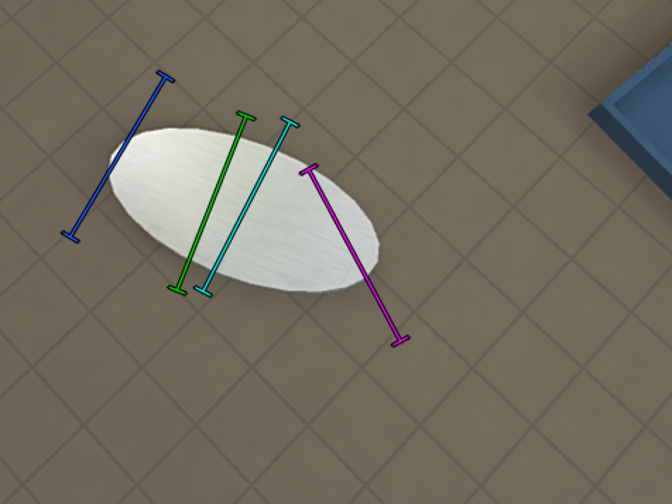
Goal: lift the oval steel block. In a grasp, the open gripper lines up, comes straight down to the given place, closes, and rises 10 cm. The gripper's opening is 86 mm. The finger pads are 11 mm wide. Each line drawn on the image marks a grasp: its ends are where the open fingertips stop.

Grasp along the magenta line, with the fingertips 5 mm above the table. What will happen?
A finger hits the oval steel block on the way in.
